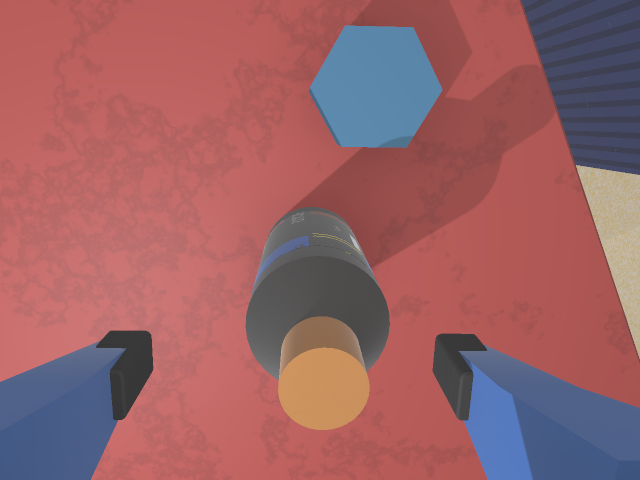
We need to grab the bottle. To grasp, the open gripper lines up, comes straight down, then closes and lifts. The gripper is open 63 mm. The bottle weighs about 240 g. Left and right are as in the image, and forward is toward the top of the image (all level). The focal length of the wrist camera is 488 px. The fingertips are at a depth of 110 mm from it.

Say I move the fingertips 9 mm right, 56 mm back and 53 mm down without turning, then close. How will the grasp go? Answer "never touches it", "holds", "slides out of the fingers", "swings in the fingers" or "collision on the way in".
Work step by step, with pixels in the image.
Open fingertips: (233, 428) and (409, 428)
Their height above the table: 142 mm
Way in: clear.
Between the pads: nothing. They close 9 mm to the side of it.
Answer: never touches it

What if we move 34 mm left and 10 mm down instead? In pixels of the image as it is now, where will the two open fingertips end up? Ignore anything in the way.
(23, 334) and (287, 337)

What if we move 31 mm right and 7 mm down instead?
(293, 336) and (552, 339)

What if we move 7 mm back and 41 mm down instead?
(193, 311) and (397, 313)

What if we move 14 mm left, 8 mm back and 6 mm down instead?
(101, 373) and (366, 375)
